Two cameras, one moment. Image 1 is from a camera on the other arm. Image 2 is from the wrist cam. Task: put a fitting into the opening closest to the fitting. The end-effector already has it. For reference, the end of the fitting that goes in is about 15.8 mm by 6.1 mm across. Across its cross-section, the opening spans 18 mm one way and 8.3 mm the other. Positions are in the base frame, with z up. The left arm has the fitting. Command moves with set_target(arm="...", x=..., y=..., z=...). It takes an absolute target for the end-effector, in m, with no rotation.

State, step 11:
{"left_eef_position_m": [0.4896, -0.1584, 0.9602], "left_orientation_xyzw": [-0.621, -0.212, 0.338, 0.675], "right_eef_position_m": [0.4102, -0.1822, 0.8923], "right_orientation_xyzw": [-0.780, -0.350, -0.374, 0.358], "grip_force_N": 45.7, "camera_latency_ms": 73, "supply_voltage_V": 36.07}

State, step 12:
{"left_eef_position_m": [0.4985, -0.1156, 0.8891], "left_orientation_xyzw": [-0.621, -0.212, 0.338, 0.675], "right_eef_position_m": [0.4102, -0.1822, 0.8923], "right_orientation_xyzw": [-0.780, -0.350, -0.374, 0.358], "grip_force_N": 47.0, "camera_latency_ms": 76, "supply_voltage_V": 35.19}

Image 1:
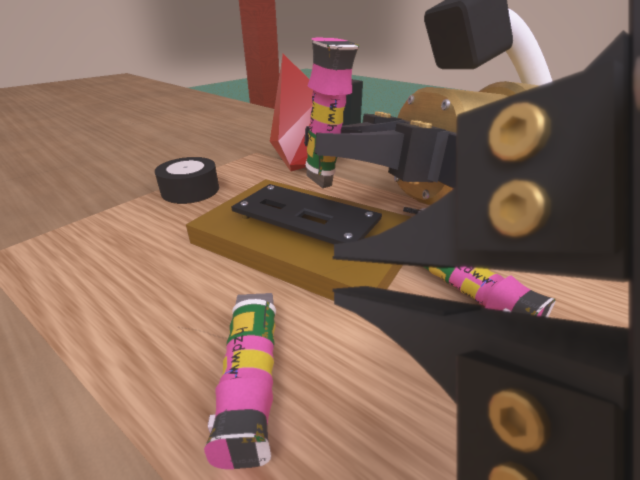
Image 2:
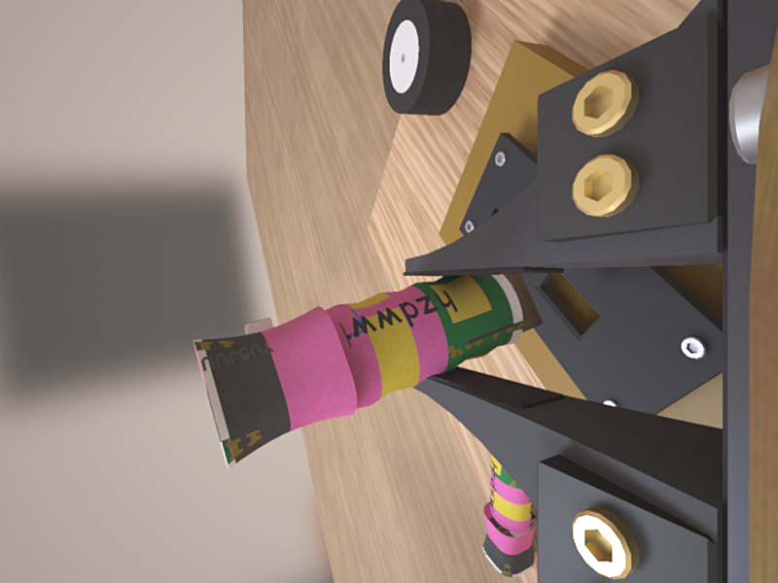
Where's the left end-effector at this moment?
[0.4985, -0.1156, 0.8891]
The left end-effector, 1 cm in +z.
set_target(arm="left", x=0.4985, y=-0.1156, z=0.8991)
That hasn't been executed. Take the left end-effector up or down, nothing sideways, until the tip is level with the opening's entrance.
set_target(arm="left", x=0.4985, y=-0.1156, z=0.8704)
